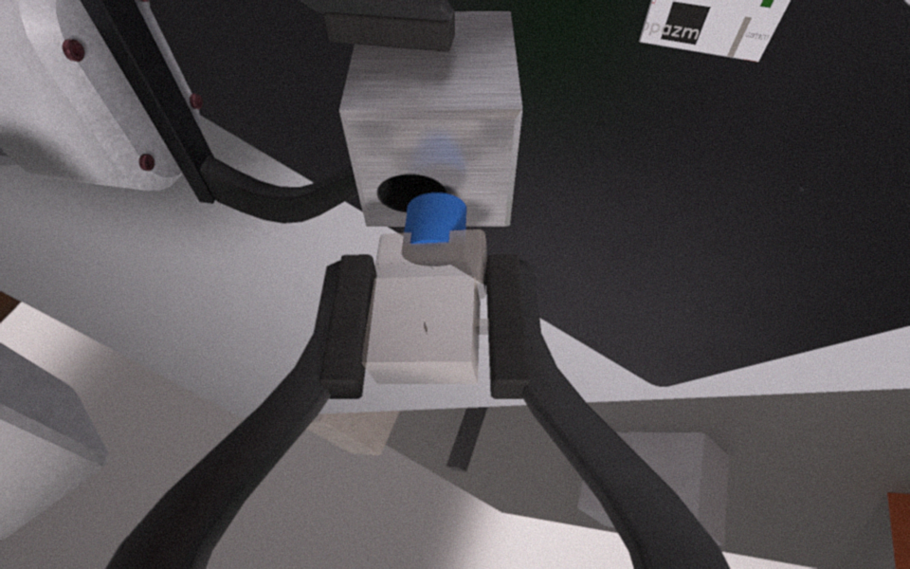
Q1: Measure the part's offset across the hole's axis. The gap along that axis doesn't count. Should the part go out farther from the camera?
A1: Yes

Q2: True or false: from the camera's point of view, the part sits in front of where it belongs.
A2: True

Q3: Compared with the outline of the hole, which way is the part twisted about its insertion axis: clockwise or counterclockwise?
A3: It's twisted counterclockwise.

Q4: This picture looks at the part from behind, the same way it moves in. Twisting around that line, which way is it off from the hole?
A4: Counterclockwise.

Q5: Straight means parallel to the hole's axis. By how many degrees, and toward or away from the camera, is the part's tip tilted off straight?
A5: 4 degrees, toward the camera.

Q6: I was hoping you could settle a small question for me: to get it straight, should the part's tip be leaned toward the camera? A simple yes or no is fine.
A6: No

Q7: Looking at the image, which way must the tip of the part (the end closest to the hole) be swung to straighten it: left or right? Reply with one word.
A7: left

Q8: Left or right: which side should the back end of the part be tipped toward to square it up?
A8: Right

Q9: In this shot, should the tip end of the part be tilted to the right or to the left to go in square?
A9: It should be tilted to the left.

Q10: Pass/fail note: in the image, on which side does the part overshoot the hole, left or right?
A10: Right

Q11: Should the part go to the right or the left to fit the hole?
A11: It should go to the left.

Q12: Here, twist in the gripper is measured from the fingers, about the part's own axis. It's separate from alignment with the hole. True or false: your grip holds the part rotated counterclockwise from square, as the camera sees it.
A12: True

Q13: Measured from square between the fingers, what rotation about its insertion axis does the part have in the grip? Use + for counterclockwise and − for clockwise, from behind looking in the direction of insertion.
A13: 8°
